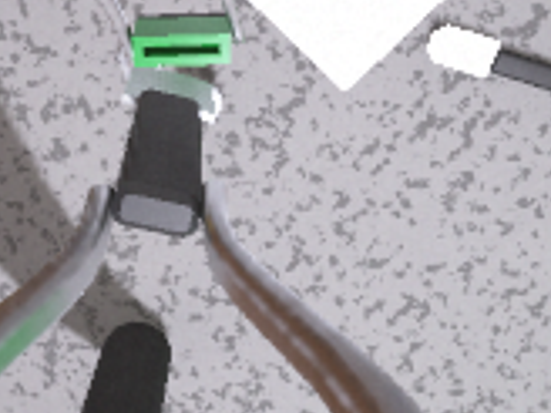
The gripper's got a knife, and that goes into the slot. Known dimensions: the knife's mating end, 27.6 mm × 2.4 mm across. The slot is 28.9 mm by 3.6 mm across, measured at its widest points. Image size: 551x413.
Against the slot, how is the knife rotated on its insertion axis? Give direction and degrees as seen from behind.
Clockwise 16°
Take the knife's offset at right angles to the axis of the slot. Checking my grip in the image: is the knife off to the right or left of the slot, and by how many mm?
Left, 2.4 mm
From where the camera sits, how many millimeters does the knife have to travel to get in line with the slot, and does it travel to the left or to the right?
2.4 mm, to the right
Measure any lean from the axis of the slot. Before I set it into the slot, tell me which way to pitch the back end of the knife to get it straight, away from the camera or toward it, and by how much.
Away from the camera by 5°
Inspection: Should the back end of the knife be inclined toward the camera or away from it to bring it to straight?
The back end should be inclined 5° away from the camera.
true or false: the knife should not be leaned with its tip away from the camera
true
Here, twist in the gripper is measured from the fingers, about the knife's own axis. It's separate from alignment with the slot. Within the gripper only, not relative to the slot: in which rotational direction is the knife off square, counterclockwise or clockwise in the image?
Clockwise
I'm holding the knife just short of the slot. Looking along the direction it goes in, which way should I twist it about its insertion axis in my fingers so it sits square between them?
Counterclockwise
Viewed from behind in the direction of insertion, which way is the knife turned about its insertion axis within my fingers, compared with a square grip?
Clockwise
